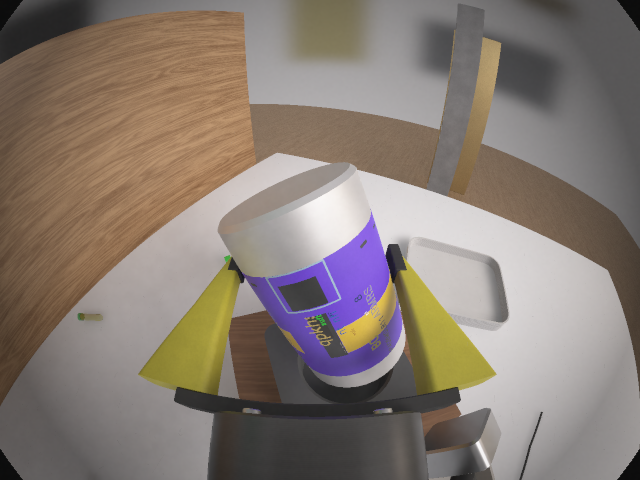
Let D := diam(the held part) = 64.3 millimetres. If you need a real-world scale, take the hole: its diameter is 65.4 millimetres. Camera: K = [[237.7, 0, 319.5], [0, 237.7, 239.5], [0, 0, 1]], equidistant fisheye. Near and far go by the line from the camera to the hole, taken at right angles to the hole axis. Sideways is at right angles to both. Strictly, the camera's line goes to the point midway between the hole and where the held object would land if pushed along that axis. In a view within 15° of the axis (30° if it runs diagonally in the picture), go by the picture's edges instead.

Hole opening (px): (346, 358)
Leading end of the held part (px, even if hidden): (355, 344)
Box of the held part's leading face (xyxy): [312, 310, 402, 385]
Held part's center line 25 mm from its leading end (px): (343, 319)
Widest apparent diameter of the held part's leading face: 94 px
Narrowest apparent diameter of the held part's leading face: 70 px
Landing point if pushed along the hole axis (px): (351, 355)
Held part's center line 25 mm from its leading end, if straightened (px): (361, 327)

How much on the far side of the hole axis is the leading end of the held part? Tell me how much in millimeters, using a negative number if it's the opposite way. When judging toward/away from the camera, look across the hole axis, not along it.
3.3

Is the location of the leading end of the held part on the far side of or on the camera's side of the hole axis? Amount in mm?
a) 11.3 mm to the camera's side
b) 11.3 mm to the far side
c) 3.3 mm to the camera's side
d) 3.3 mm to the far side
d

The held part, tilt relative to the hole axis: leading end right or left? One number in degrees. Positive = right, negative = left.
26.6

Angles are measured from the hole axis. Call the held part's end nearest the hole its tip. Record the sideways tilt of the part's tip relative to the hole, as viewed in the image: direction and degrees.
Right, 26.6°

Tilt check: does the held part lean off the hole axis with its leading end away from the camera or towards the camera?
Towards

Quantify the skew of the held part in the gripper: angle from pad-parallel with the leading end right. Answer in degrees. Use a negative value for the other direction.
22.1
